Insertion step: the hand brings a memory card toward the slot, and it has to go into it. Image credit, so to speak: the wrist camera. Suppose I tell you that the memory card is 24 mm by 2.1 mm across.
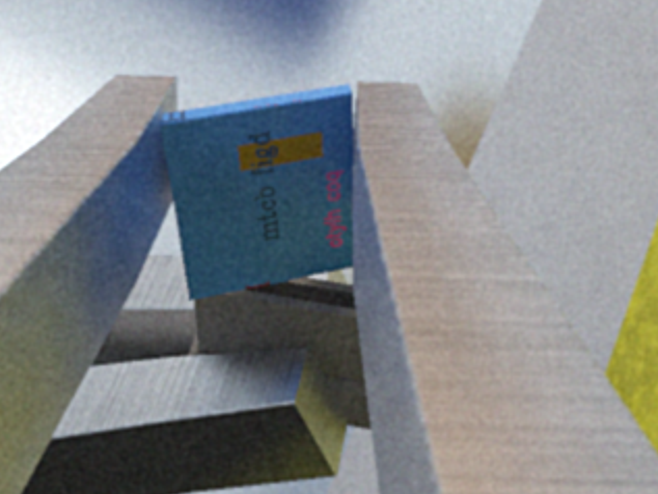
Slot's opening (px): [288, 289]
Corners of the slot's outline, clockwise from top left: [209, 267], [373, 296], [370, 312], [203, 282]
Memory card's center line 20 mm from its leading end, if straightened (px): [270, 175]
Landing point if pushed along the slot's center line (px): [274, 286]
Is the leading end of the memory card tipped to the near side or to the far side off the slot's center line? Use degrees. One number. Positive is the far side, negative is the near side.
-1
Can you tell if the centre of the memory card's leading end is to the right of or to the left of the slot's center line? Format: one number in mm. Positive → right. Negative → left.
-1.9
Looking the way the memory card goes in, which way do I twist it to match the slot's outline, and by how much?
Clockwise, 23°
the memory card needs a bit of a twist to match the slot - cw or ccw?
cw
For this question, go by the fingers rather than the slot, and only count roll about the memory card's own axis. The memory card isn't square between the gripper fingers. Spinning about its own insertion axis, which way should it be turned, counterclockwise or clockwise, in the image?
clockwise
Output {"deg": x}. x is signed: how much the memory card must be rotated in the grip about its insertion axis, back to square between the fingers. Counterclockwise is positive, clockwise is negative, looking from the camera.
{"deg": -13}
